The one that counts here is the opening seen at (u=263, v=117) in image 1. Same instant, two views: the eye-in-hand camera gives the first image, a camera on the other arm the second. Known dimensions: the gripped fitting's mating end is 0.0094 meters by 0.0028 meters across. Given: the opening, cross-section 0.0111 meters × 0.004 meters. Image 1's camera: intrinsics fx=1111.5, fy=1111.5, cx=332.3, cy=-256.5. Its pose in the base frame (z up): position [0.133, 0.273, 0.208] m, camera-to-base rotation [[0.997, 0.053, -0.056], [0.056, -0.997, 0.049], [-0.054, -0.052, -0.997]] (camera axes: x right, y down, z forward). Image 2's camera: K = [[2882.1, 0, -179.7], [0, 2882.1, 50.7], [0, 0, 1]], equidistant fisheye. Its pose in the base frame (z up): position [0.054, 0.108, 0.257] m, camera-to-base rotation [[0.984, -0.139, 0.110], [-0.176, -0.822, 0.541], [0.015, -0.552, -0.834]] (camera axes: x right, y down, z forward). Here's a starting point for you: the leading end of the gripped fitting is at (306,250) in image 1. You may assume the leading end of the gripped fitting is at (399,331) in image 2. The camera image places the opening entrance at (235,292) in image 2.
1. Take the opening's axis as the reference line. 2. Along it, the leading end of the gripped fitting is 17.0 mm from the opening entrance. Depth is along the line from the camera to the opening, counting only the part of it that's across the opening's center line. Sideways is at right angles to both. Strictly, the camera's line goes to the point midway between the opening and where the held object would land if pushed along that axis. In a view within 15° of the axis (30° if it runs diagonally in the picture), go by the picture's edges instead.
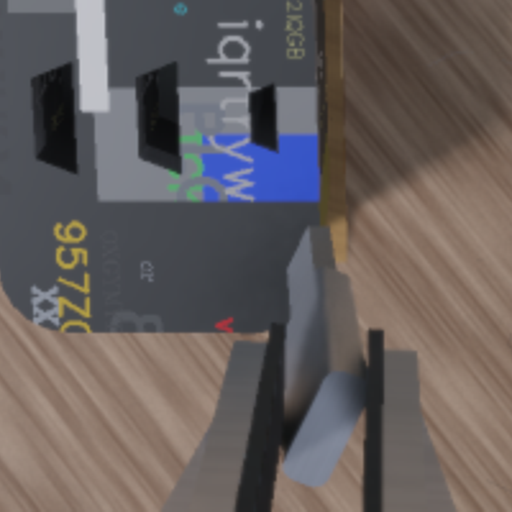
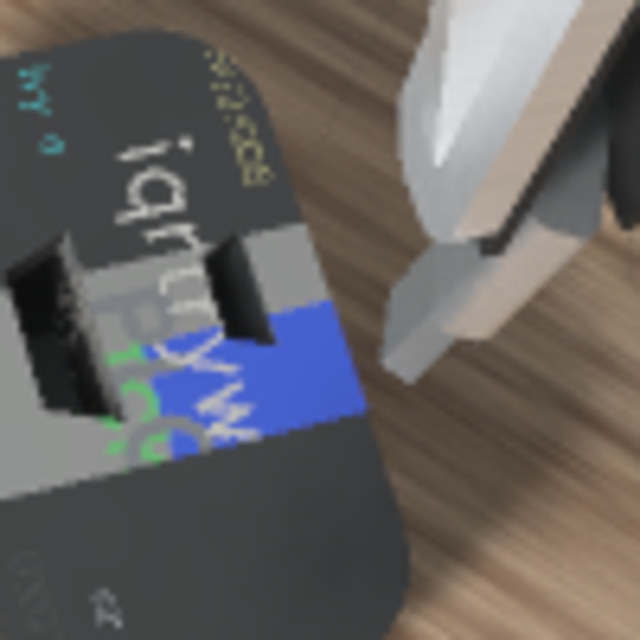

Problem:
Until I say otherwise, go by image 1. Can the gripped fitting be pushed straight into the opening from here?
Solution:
Not yet. Swing the gripped fitting's rear end 8° to the left, pivoting on its tip. Twist it 27° anticlockwise, as seen from its rear end. Shift the gripped fitting 10.0 mm to the left and 10.1 mm nearer to the camera. Then guide it straight in.
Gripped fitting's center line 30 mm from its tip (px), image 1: (322,391)
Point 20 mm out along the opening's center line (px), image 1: (247,179)
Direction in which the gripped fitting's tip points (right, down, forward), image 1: [-0.09, -0.09, 0.99]
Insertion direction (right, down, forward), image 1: [0.05, -0.10, 0.99]
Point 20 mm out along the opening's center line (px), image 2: (279,209)
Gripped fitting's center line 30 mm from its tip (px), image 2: (540,186)
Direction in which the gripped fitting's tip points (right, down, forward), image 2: [-0.18, 0.45, 0.88]
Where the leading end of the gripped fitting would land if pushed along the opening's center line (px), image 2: (354,395)
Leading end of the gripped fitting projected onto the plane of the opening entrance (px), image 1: (314,190)
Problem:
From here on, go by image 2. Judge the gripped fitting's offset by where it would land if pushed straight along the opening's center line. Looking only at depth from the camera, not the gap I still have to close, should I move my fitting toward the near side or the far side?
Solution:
Toward the far side.
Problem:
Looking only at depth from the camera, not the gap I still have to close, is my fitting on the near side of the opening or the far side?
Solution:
It's on the near side.
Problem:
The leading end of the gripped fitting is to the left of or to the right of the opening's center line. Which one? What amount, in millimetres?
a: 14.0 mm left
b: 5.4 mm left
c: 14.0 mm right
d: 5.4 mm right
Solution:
c
